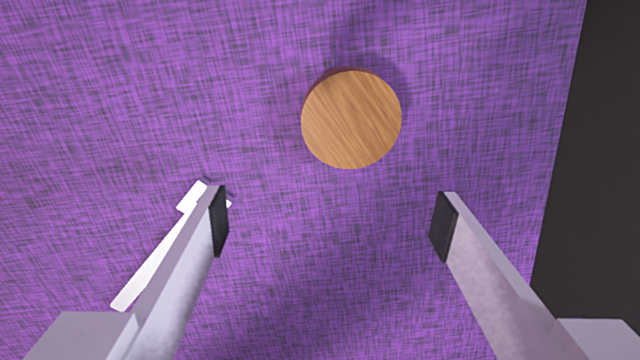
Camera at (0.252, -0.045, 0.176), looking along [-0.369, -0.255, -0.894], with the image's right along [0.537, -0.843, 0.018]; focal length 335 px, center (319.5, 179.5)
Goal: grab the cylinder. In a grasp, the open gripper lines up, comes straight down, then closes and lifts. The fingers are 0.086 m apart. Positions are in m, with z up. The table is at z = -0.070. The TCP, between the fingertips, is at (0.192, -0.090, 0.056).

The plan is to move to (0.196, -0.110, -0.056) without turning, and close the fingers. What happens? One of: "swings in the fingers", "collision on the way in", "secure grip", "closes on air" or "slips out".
secure grip
